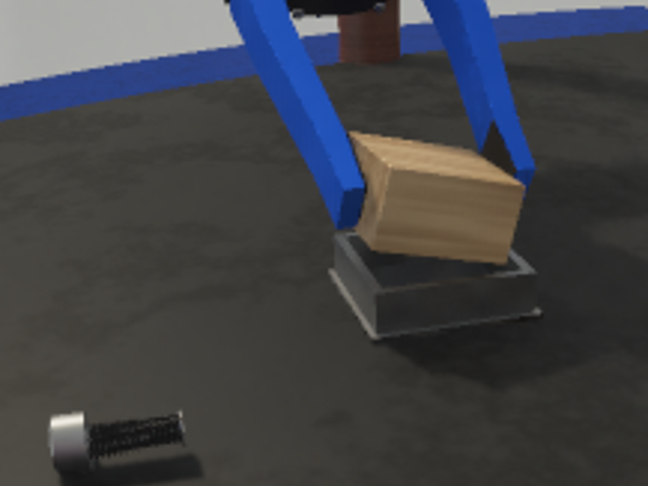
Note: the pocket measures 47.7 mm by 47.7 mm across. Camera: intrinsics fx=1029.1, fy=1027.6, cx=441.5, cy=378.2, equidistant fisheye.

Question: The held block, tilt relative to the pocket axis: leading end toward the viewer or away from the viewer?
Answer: Toward

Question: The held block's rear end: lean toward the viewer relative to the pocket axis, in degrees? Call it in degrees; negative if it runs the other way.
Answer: -5

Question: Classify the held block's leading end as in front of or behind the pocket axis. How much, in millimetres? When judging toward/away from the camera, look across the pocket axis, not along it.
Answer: Hard to tell from this view: somewhere between 11.0 mm in front and 1.0 mm behind. I'd look again from closer, or from another side.

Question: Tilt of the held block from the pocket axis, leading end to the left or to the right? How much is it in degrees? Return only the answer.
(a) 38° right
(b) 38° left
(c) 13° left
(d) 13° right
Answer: c

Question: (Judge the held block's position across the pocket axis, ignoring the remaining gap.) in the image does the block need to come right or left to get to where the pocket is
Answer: right

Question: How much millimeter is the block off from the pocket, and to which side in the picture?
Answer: 4.8 mm to the left

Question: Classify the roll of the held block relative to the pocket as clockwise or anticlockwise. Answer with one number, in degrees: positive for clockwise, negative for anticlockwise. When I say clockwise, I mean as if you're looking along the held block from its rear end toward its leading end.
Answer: -2
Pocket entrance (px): (430, 252)
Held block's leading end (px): (416, 234)
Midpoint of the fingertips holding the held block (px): (437, 197)
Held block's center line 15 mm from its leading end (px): (426, 191)
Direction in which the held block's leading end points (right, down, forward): [-0.22, 0.89, 0.39]
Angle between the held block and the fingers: 58°
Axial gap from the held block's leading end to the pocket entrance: 7.2 mm
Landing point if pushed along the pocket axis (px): (416, 254)
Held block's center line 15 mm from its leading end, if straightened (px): (416, 191)
